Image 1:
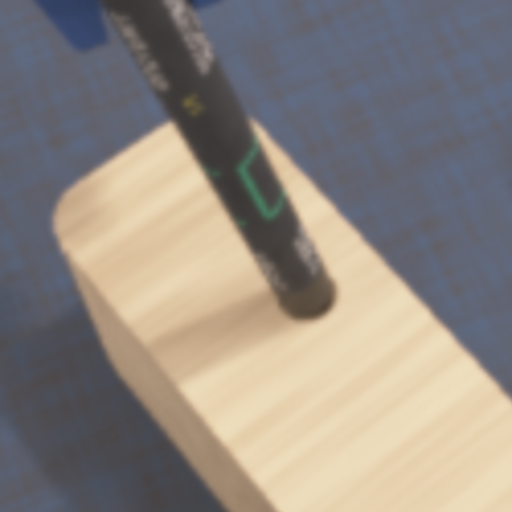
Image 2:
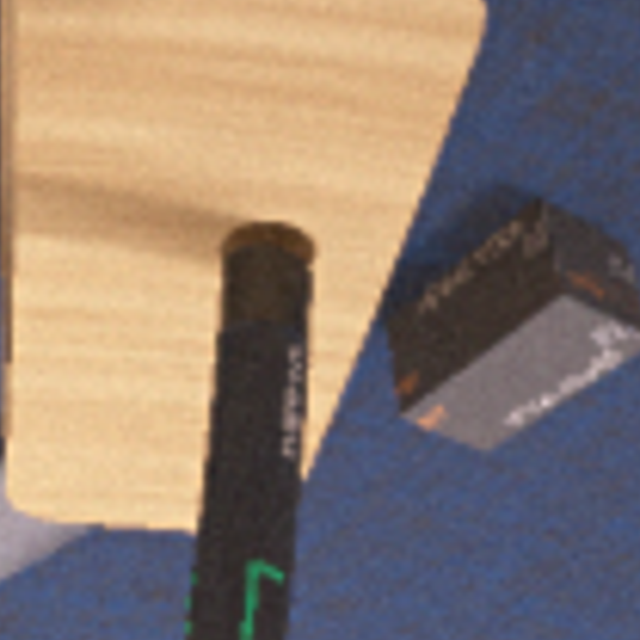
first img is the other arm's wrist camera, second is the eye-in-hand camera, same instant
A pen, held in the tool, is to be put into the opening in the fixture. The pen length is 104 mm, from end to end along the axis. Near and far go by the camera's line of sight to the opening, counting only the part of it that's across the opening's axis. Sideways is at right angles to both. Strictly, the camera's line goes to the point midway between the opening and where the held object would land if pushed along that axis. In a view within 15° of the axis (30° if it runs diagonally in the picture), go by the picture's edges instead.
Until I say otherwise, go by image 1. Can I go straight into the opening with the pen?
Not yet. Tilt the pen's tail end 7° right and 5° to the far side, pivoting on its leading end. Then slide it straight in.
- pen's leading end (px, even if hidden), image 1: (306, 291)
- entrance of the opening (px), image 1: (307, 294)
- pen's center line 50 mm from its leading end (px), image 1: (218, 133)
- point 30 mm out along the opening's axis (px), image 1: (283, 185)
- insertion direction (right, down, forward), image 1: [0.04, 0.54, 0.84]
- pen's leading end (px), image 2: (268, 264)
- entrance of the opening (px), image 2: (268, 251)
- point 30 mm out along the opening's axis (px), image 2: (300, 542)
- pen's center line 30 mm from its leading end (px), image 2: (245, 553)
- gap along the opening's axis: 1.5 mm
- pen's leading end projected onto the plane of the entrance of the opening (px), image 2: (266, 252)
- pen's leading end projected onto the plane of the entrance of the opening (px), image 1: (307, 296)
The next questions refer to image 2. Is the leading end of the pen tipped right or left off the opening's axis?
right
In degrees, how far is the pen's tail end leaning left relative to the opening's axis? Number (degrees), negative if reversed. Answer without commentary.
8
